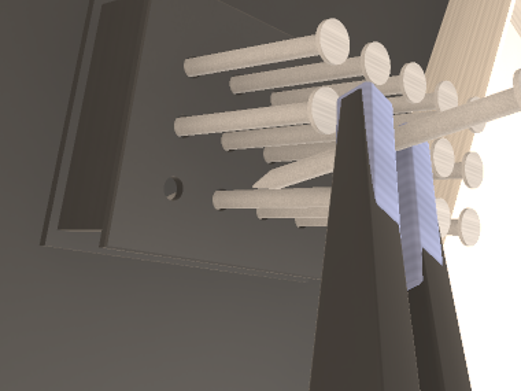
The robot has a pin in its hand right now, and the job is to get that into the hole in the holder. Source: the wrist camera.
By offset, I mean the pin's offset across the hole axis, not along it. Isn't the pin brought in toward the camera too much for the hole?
No

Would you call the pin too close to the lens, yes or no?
No

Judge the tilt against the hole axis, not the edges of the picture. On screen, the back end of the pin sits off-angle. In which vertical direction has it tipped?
Up

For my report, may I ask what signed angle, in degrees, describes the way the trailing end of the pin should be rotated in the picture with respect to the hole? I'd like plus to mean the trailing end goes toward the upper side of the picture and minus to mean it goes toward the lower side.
-12°
